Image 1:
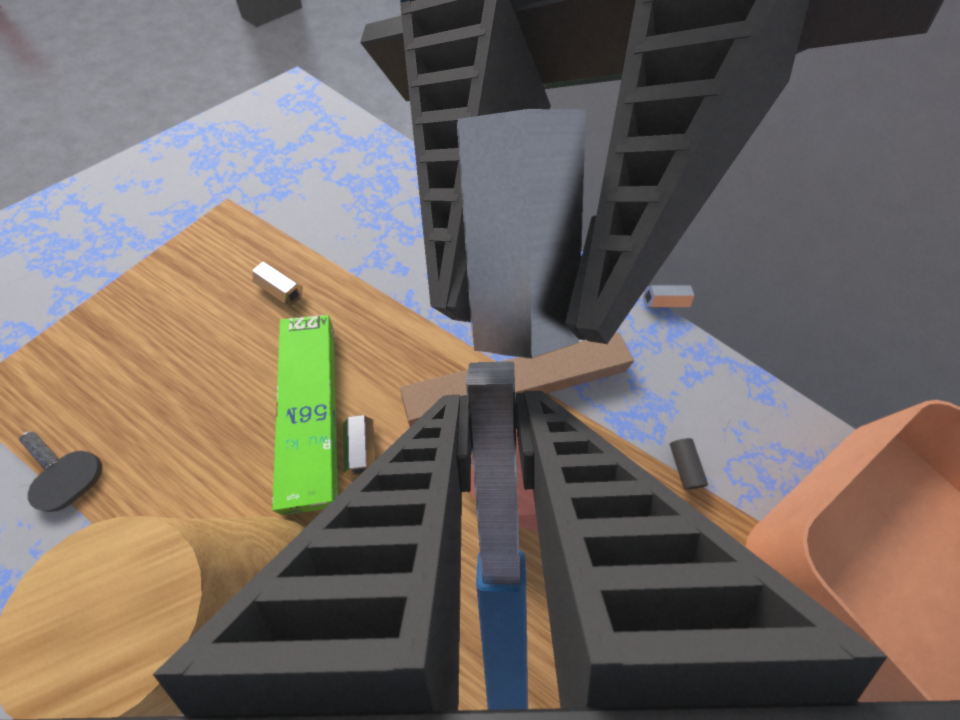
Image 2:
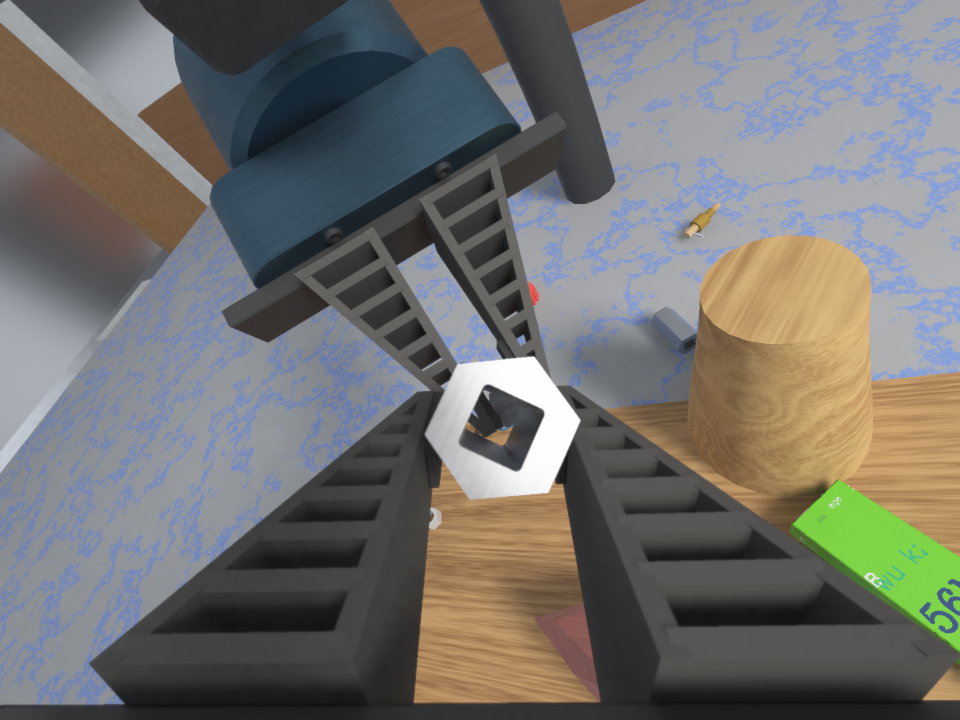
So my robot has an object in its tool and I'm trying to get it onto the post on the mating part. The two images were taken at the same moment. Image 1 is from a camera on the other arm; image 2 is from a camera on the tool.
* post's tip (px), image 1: [490, 372]
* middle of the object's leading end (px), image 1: [522, 337]
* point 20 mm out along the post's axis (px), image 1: [485, 275]
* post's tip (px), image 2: [513, 401]
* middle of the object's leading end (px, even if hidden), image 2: [493, 417]
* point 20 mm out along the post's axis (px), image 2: [518, 396]
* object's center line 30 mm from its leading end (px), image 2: [499, 424]
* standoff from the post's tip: 7.0 mm
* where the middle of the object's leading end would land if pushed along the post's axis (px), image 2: [493, 418]
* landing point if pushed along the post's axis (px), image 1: [522, 369]

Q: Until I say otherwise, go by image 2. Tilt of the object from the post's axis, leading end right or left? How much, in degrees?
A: left, 2.0°

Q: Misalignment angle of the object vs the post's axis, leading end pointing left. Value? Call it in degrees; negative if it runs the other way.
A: 2.0

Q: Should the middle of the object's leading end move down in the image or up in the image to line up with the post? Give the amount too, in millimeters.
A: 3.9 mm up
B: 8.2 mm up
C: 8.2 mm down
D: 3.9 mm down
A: A

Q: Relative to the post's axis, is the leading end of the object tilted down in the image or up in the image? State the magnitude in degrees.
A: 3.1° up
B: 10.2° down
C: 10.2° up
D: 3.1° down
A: A

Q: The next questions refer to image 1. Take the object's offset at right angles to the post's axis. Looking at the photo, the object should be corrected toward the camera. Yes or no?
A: Yes

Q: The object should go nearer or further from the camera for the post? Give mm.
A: Nearer, 0.9 mm.
